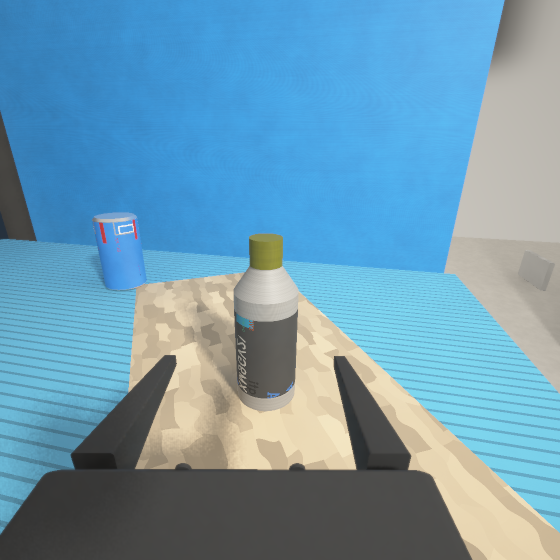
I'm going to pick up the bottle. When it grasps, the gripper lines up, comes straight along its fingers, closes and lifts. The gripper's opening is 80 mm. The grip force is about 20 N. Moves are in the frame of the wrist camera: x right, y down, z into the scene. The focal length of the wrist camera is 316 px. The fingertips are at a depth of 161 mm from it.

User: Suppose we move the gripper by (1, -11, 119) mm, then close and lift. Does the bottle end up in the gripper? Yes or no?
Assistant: Yes

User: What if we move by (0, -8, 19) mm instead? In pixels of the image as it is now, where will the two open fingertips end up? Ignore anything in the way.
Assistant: (187, 336) and (328, 337)

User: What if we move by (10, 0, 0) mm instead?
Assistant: (195, 359) and (352, 360)
